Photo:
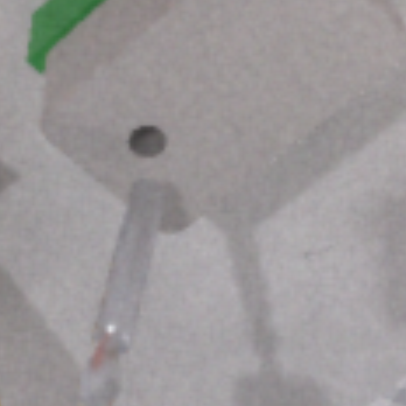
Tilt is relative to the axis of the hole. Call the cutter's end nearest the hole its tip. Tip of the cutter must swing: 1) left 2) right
1
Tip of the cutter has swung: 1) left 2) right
2
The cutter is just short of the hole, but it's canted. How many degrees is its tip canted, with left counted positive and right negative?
-11.9°
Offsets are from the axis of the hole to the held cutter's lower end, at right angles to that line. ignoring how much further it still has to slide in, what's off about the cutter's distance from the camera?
it's too far
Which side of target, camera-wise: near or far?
Far.
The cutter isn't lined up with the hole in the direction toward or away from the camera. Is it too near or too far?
Too far
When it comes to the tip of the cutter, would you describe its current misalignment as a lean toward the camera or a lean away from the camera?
Toward
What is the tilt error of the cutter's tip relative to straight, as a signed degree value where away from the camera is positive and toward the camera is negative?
-5.4°
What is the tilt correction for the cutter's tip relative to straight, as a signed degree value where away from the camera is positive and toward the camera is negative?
+5.4°
